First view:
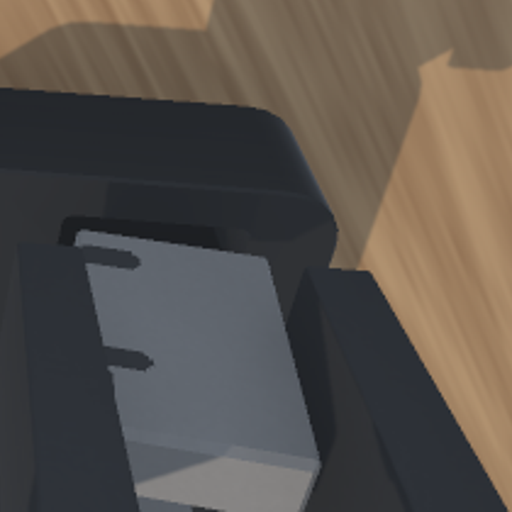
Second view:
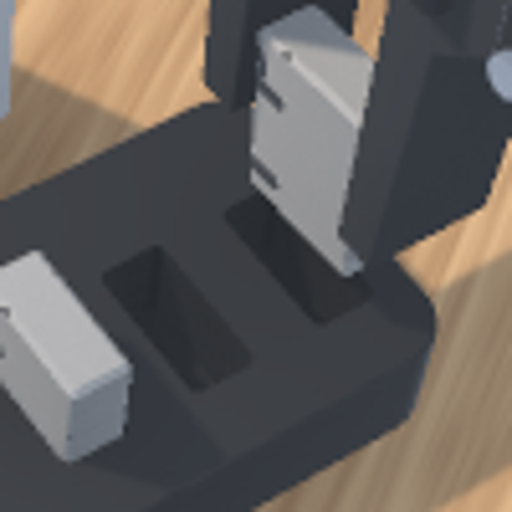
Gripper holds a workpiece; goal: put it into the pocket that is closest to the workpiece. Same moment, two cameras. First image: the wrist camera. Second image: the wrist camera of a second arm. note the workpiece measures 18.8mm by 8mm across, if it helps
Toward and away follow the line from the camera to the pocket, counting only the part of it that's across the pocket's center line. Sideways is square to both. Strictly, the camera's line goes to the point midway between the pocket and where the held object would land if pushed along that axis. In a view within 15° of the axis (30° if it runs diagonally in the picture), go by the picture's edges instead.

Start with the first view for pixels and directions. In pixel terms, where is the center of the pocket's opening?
(149, 254)
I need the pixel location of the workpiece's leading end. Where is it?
(163, 267)
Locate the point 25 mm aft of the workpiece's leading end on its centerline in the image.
(196, 476)
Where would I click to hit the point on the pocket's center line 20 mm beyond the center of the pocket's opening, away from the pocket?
(193, 406)
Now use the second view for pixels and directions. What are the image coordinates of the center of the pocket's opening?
(298, 253)
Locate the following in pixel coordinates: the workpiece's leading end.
(322, 216)
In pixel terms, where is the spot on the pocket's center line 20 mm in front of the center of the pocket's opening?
(319, 146)
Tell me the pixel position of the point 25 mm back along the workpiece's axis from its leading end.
(336, 63)
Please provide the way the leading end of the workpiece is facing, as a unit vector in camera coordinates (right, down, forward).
[0.05, 0.67, 0.74]
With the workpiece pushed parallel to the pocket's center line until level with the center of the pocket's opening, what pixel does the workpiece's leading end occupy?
(317, 243)
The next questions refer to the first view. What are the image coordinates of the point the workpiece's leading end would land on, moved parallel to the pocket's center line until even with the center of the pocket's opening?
(153, 233)
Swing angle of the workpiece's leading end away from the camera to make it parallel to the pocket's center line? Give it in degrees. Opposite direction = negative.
-2
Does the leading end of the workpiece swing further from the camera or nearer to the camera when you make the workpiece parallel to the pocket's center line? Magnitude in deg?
Nearer, 2°
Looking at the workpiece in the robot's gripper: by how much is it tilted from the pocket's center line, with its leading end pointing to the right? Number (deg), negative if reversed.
5
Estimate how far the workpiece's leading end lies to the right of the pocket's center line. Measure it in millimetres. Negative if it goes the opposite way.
1.0
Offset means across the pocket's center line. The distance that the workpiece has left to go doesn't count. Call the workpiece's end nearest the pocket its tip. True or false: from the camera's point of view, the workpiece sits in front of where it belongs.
True
